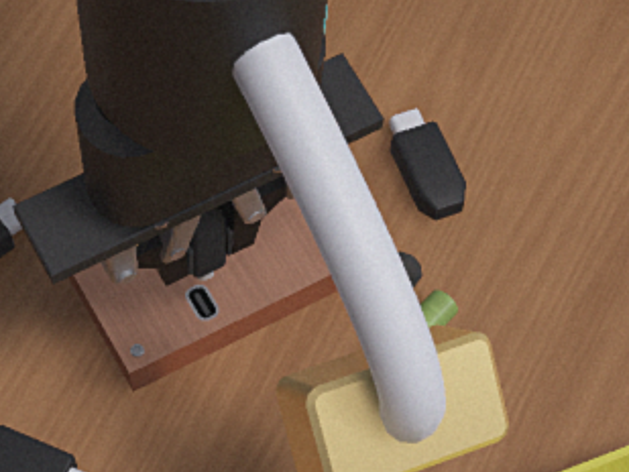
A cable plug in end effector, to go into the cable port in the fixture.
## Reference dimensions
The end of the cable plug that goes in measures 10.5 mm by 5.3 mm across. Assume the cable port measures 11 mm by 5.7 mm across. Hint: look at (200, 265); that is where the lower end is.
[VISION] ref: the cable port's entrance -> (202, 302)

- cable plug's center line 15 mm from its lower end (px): (197, 239)
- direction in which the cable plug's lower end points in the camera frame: [0.02, 0.35, 0.94]
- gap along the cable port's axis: 23.1 mm
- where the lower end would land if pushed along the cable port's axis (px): (202, 303)
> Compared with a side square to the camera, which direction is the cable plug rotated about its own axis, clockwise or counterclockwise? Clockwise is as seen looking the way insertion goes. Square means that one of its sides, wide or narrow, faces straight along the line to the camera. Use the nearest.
counterclockwise
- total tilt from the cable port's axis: 0°
